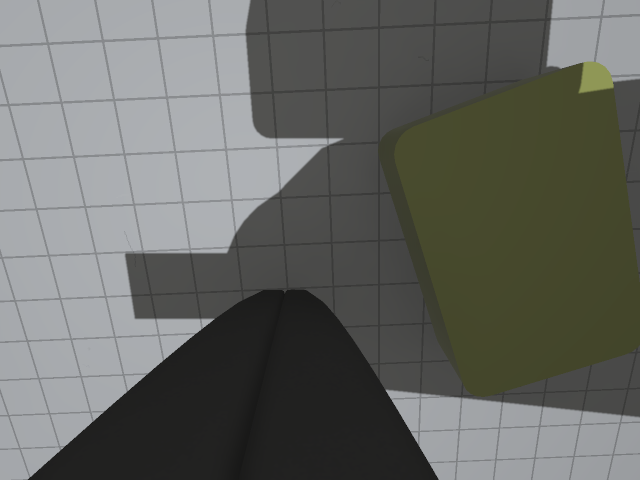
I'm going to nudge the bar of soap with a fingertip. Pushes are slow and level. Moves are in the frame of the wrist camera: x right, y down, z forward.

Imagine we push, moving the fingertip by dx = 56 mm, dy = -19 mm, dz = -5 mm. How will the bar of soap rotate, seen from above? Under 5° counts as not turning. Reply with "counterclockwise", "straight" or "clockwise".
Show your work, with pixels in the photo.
The push goes from (285, 305) to (469, 245).
In the photo, it goes mostly right.
The center of mass is at (506, 238). Projected to the push's height, it's at (497, 234).
The push's line passes through the center of mass.
Pushing right, through the center of mass, slides it with almost no turn.
Answer: straight
